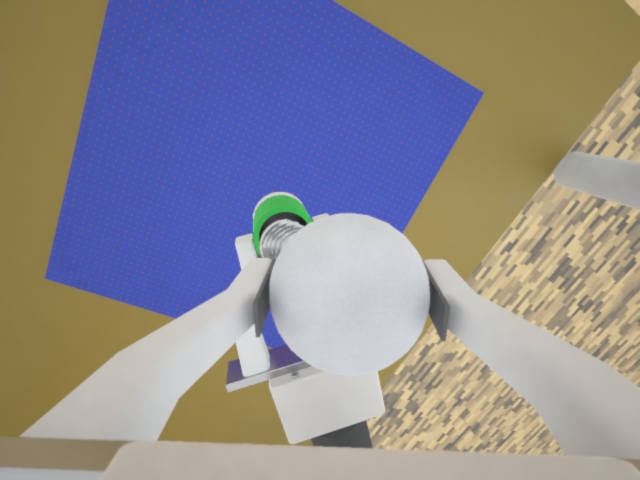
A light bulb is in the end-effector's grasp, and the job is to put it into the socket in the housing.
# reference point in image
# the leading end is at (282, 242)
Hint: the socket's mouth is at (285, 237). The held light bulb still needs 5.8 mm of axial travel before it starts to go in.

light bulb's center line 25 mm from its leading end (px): (304, 259)
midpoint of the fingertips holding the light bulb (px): (346, 272)
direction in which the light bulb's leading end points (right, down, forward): [-0.50, -0.30, 0.81]
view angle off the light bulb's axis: 30.3°
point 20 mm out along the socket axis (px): (289, 251)
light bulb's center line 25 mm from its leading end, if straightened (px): (286, 262)
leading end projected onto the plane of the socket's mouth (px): (281, 238)
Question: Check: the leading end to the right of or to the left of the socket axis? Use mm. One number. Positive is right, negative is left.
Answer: -2.3
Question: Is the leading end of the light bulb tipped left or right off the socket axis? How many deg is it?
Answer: 19.0° left
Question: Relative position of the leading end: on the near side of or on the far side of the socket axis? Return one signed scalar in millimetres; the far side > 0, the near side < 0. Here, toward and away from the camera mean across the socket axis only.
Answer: +0.4
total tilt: 19.3°
